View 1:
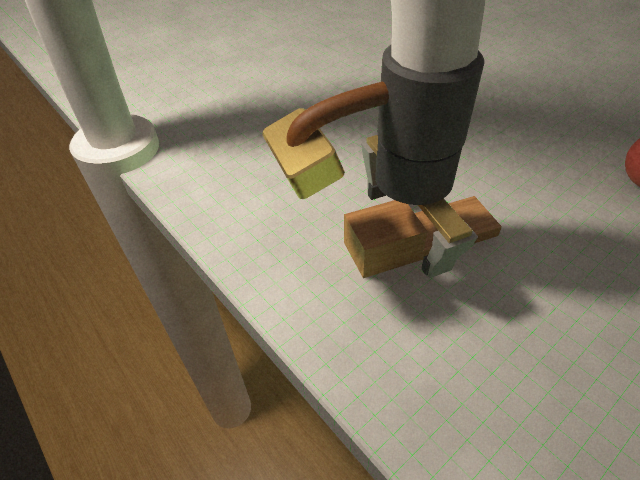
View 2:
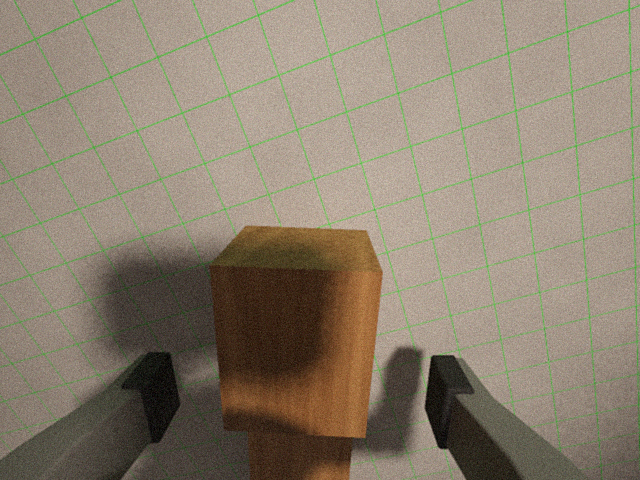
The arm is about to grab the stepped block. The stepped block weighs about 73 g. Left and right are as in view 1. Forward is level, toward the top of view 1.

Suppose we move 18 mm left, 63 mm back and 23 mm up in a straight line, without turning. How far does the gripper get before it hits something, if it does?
About 29 mm
